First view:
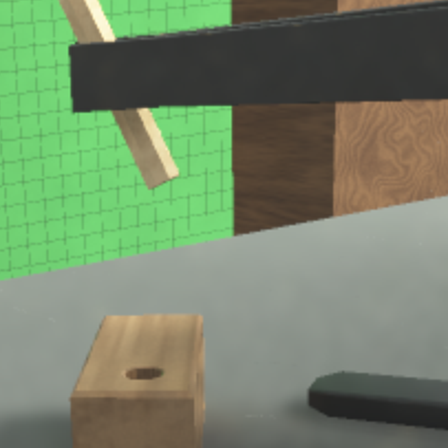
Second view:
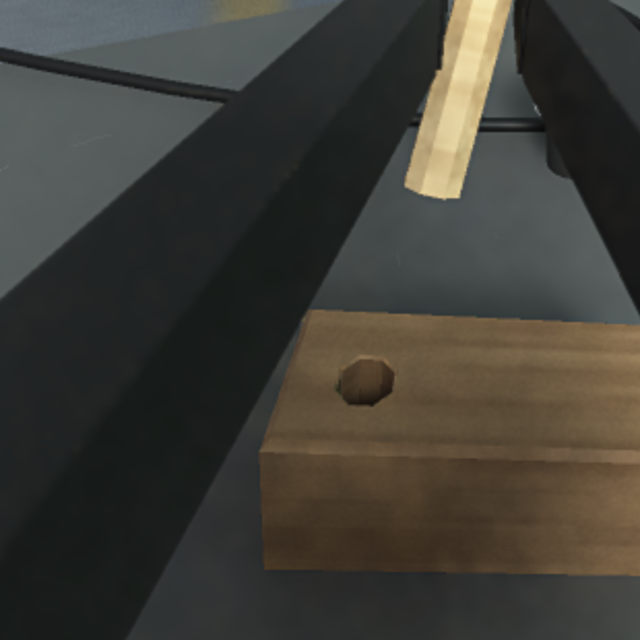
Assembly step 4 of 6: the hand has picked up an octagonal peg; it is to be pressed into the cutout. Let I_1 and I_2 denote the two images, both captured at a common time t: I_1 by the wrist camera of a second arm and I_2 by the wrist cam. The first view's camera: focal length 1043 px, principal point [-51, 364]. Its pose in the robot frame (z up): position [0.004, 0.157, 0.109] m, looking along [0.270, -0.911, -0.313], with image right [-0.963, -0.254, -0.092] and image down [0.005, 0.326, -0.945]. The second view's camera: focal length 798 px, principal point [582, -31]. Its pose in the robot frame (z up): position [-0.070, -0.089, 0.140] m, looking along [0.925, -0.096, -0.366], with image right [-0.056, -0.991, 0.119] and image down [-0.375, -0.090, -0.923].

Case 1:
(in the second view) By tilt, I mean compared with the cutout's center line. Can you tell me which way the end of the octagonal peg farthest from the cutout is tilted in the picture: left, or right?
Right

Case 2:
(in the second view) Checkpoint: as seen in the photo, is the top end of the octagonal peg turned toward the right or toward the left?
right

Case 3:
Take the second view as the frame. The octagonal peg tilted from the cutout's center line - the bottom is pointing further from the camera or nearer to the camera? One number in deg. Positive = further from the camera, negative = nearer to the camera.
-23

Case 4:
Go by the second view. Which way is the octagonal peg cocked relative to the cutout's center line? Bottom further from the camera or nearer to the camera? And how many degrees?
Nearer, 23°

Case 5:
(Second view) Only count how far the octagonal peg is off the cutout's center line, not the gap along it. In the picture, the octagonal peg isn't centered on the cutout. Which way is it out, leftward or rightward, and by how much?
Rightward, 8.2 mm

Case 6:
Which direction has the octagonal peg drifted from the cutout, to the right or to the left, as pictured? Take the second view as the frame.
It has drifted to the right.

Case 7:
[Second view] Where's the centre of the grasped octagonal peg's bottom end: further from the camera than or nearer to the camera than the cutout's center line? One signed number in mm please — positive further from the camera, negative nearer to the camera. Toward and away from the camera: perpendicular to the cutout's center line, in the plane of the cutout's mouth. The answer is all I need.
-6.4

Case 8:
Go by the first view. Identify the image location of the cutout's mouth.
[143, 372]

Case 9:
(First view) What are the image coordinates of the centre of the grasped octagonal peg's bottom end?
[164, 182]

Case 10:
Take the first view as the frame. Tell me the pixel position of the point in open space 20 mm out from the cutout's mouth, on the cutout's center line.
[140, 288]

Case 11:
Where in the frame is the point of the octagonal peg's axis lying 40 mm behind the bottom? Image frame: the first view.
[87, 20]

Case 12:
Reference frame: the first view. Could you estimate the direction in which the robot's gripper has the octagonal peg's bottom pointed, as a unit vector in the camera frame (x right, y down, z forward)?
[0.43, 0.90, 0.01]

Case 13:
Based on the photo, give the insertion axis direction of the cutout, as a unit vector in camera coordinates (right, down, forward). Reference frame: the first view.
[0.09, 0.95, 0.31]

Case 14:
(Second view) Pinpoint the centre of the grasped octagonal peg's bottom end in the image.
[431, 189]

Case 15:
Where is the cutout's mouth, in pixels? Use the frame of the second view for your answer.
[366, 379]

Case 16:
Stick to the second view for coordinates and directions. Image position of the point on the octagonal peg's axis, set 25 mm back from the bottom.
[479, 11]

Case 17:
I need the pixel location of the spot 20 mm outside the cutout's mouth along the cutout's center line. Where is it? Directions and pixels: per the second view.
[368, 282]

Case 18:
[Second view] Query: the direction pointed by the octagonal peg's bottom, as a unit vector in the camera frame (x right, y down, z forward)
[-0.25, 0.96, -0.07]

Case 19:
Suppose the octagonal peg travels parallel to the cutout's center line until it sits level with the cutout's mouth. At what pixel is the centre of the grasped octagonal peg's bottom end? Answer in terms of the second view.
[418, 411]

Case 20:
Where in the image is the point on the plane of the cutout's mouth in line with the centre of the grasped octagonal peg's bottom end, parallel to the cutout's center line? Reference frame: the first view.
[169, 360]

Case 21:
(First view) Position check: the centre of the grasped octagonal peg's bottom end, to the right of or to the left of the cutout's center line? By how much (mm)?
Right, 6.1 mm

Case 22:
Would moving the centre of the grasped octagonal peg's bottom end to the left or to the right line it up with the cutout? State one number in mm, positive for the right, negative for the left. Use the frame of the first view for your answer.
-6.1
